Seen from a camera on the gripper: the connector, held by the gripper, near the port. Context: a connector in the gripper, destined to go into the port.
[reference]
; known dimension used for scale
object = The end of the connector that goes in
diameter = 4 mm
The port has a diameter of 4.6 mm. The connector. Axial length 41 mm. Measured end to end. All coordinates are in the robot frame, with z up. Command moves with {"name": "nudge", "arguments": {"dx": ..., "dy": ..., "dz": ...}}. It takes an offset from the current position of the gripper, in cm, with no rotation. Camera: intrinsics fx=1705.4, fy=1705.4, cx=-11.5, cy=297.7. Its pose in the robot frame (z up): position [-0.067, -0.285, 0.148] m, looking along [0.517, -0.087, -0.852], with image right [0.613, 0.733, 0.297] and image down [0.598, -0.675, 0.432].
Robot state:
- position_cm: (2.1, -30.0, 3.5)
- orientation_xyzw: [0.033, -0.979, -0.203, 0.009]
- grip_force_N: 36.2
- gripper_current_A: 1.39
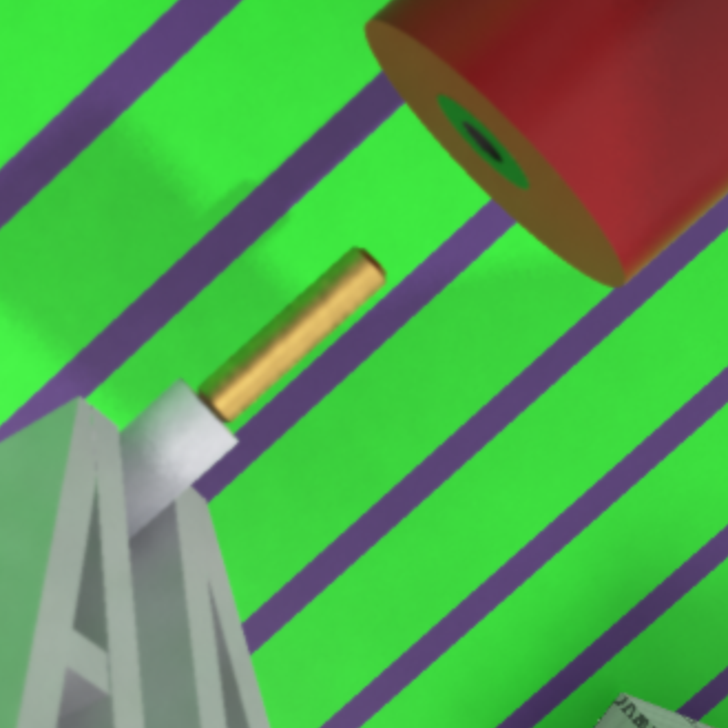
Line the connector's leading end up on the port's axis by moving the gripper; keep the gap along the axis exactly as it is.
{"name": "nudge", "arguments": {"dx": -0.1, "dy": 0.0, "dz": 0.0}}
